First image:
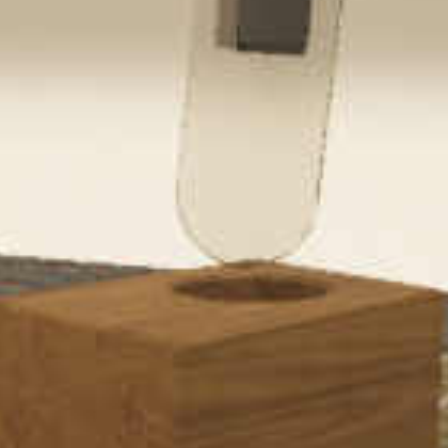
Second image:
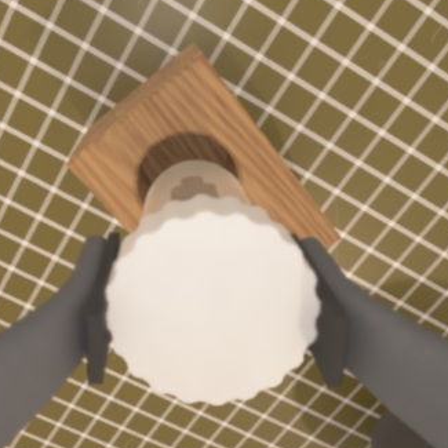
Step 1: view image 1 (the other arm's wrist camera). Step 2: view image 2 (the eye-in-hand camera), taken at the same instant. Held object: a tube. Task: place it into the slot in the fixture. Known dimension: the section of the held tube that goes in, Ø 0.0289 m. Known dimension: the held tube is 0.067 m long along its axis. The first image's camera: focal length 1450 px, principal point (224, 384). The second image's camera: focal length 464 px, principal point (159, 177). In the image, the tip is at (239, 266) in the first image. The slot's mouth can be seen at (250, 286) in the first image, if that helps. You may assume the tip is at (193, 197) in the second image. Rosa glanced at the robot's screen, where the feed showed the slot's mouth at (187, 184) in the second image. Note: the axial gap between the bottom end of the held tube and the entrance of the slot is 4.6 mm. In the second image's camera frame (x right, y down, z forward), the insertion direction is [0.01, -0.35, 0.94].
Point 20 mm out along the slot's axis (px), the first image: (252, 189)
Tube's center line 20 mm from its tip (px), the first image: (250, 167)
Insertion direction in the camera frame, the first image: [-0.01, 0.97, 0.24]
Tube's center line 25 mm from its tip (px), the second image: (198, 225)
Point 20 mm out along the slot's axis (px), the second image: (190, 210)
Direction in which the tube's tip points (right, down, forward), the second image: [0.03, -0.25, 0.97]
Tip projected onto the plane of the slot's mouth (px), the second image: (192, 191)
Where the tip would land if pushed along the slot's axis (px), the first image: (239, 288)
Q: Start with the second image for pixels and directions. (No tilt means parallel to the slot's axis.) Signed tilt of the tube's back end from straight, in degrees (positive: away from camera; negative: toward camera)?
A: -6°
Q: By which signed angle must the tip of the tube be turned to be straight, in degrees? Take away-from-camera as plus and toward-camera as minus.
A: -6°
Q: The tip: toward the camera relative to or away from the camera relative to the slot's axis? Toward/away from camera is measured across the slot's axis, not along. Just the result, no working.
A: Away
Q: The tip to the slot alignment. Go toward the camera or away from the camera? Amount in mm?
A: Toward, 2.8 mm
